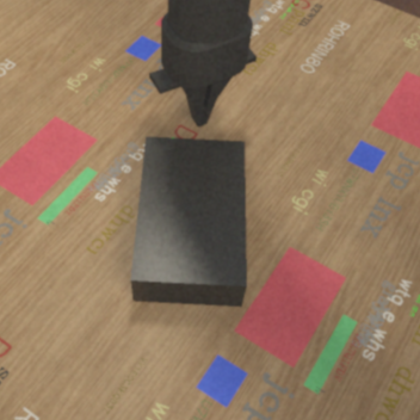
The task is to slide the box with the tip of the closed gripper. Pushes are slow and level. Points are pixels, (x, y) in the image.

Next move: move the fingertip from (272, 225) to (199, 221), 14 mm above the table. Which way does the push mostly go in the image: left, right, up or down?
left

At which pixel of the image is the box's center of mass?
(191, 217)

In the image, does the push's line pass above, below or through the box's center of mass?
Through it

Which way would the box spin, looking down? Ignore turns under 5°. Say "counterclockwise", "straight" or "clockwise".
straight
